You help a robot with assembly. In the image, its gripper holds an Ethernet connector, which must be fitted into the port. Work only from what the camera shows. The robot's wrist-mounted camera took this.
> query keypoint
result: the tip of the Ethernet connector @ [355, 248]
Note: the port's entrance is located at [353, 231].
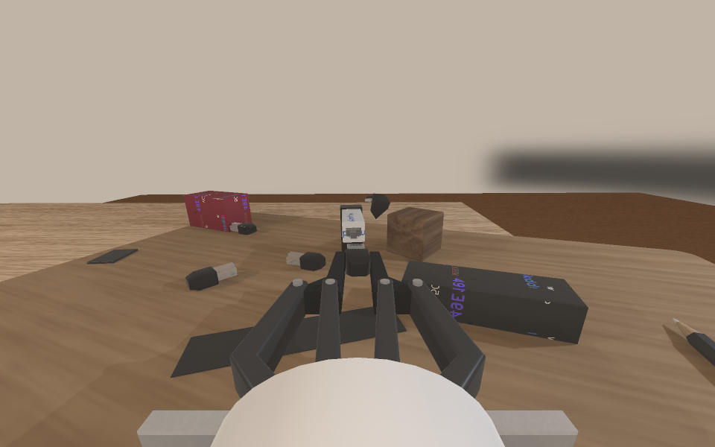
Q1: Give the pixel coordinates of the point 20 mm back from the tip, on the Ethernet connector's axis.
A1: [357, 260]
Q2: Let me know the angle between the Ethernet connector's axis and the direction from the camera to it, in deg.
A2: 22.1°
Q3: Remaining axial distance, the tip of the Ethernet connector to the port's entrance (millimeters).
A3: Unclear from this far: probably 12 to 34 mm. A closer look would settle it.
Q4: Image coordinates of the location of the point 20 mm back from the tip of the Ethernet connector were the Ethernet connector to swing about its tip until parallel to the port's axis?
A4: [357, 260]
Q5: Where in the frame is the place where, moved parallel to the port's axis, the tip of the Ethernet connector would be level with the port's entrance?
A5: [353, 234]
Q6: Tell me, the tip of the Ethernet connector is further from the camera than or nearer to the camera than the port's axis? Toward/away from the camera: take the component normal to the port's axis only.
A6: further
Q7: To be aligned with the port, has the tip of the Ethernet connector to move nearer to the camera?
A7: yes
